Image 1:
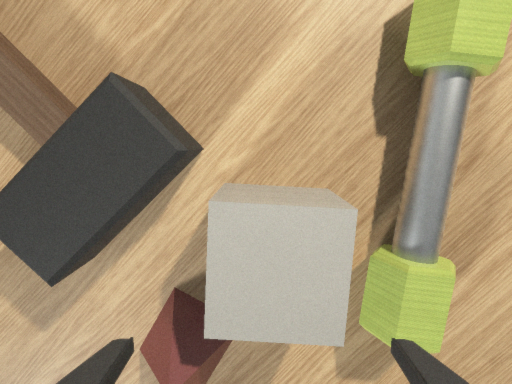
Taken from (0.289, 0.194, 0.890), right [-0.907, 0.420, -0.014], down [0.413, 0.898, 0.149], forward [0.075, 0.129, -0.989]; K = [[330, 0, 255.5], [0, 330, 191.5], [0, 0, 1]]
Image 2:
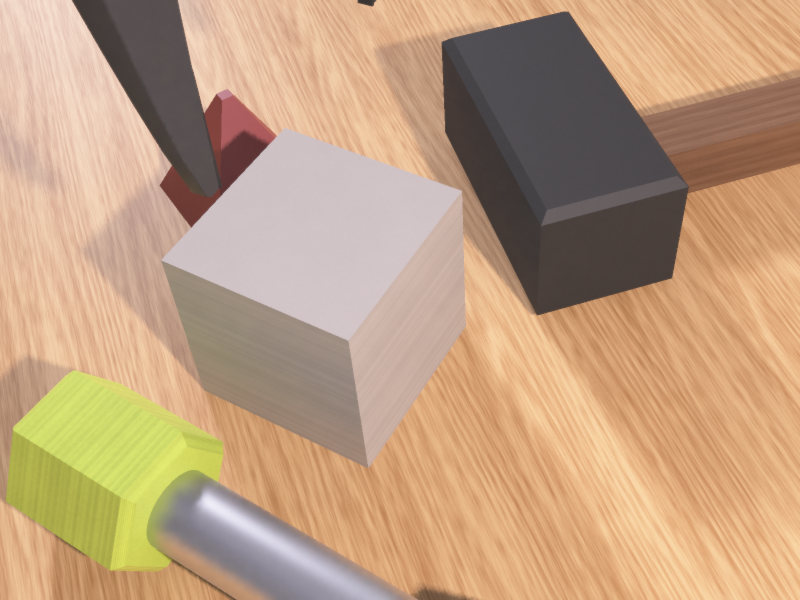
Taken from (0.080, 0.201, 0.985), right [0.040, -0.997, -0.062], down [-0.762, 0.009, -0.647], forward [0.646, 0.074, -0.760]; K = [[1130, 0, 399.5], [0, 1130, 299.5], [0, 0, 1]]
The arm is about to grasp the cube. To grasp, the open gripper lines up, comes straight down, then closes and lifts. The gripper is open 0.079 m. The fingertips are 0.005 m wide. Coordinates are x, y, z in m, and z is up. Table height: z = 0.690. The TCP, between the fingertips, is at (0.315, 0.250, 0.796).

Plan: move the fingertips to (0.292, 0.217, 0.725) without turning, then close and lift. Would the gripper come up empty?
Yes.

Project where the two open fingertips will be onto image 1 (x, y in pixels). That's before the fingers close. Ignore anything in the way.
(197, 187) and (354, 187)

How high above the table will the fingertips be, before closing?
0.035 m

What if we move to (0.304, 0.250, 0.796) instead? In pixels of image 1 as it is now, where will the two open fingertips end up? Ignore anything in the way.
(163, 331) and (422, 331)

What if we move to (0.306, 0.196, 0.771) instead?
(113, 167) and (331, 165)

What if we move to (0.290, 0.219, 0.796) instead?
(157, 224) and (430, 223)

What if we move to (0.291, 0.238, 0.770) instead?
(202, 251) and (411, 251)
